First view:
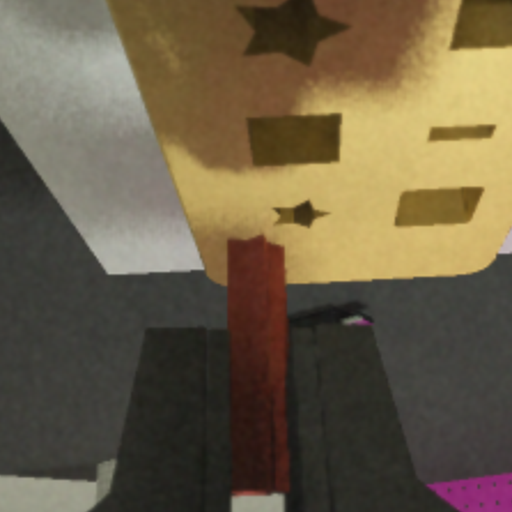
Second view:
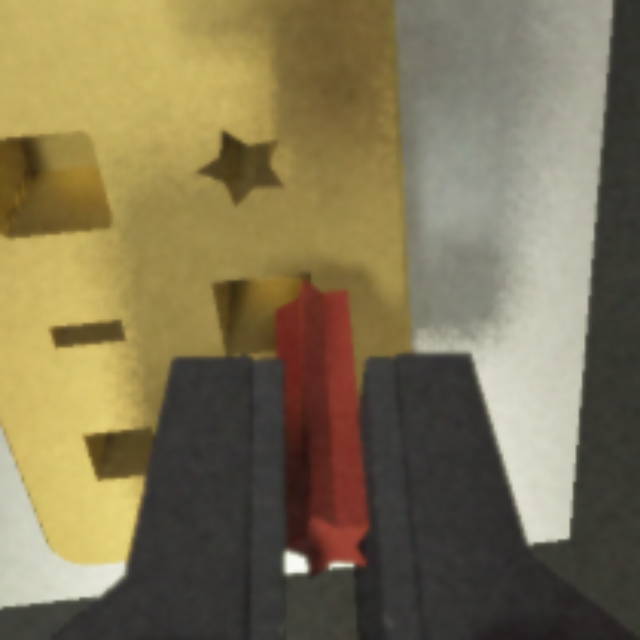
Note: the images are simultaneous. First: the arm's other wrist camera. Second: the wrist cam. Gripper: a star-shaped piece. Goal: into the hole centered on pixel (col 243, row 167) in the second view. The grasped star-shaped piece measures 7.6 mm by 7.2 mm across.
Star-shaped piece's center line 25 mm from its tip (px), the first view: (258, 452)
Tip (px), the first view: (252, 246)

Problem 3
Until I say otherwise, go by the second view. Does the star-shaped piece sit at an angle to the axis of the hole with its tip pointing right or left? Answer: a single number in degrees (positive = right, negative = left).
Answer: 0
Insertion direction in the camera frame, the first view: [-0.06, -0.89, 0.45]
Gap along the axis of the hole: 9.9 mm

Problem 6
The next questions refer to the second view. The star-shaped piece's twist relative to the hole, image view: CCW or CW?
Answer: CW

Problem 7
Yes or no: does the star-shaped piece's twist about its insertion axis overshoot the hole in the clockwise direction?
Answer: Yes
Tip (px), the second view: (315, 308)
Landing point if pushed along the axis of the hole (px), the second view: (312, 252)
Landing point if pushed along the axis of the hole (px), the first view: (251, 178)

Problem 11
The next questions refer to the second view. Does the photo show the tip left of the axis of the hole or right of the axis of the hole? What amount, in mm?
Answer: Right, 7.3 mm

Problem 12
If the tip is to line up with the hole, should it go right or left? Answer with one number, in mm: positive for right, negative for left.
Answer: -7.3
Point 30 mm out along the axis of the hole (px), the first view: (310, 423)

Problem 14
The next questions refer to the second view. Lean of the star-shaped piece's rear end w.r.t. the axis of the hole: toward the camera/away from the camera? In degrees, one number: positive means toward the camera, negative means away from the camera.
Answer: 0

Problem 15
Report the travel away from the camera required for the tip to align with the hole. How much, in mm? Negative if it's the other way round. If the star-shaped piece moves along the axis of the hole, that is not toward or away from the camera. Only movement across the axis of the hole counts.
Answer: -11.0
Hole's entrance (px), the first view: (299, 215)
